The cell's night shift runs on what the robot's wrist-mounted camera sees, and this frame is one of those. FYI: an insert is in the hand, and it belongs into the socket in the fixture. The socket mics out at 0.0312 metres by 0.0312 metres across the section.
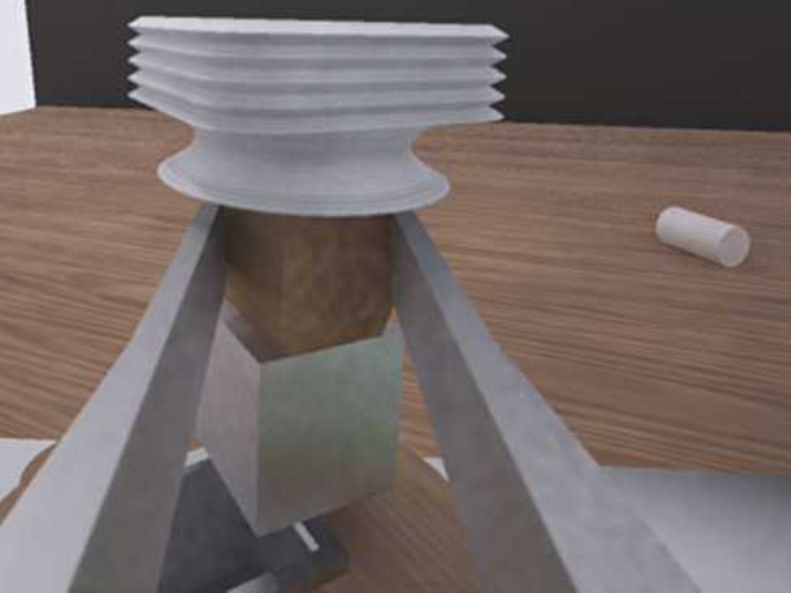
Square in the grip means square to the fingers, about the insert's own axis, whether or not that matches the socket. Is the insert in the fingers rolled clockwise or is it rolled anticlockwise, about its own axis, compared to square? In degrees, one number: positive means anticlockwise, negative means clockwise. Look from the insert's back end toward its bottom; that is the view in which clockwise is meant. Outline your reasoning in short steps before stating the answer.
Across its bottom, its midline runs from (225, 484) to (348, 445)
Square in the fingers, that would run from (220, 459) to (360, 468)
So it's rolled about 29° anticlockwise
Answer: 29
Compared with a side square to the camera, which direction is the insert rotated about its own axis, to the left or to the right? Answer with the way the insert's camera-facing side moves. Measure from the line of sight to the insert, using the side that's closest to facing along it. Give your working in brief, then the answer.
Across its bottom, its midline runs from (225, 484) to (348, 445)
Square to the camera, that would run from (220, 459) to (360, 468)
So it's rolled about 30° to the right
Answer: right
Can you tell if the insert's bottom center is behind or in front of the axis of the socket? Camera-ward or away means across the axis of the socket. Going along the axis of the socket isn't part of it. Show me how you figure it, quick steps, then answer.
Bottom at (290, 463), socket at (203, 521)
Gap along the axis ≈ 7.1 mm
Pushed straight in, it lands at (291, 495)
Its miss has a component of 18.0 px away from the viewer
Scale that way ≈ 3.79 px/mm
Offset = 18.0 / 3.79 = 4.7 mm
Answer: behind
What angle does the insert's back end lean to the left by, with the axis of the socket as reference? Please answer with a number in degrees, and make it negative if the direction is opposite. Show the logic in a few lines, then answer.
Bottom at (290, 463)
50 mm back along its center line: (297, 227)
If it were straight, that would be at (278, 229)
The difference has a component of 20.1 px to the right
At about 5.12 px/mm, that's 20.1 / 5.12 = 3.9 mm
Its back end leans asin(3.9 / 50) = 4° that way, so its bottom points to the left
Answer: -4
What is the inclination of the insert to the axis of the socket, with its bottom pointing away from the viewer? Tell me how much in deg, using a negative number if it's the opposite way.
-1
